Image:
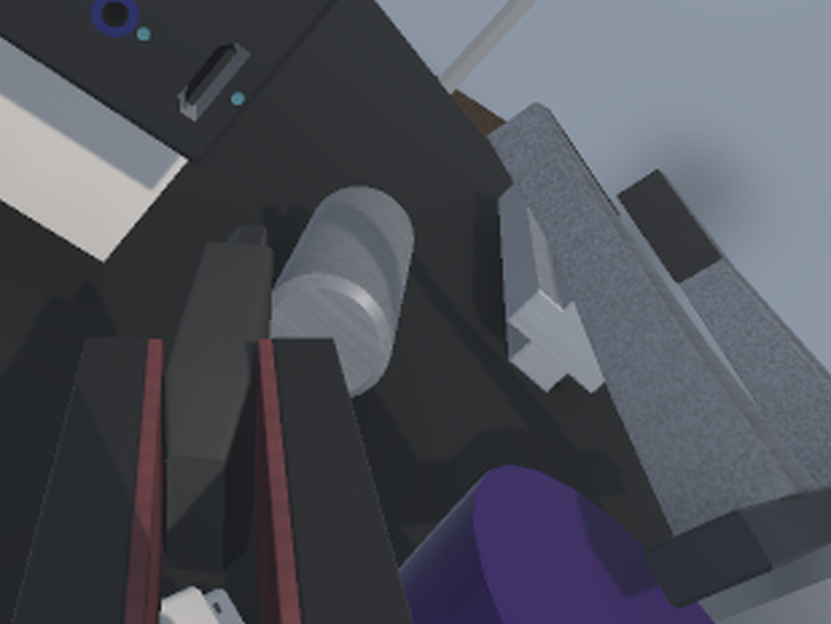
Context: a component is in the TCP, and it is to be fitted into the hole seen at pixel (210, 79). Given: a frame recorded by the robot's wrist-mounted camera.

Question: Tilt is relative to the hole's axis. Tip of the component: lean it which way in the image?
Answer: Left
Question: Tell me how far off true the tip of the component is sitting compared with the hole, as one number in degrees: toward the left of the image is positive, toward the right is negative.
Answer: -8°
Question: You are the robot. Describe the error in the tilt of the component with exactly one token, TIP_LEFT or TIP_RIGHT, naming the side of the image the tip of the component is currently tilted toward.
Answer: TIP_RIGHT
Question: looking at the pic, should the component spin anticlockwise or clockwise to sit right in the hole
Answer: clockwise
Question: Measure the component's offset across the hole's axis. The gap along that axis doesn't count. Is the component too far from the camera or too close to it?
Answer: Too far from the camera, by 10.1 mm.
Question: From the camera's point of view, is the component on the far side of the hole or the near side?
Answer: The far side
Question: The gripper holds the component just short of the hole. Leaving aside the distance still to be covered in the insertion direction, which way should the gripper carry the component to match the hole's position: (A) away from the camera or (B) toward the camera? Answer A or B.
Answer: B
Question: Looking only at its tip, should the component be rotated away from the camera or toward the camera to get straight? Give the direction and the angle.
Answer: Toward the camera, 7°
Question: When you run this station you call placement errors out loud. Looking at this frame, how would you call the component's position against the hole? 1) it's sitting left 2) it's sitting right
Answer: 2
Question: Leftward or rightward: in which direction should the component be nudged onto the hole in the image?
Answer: Leftward
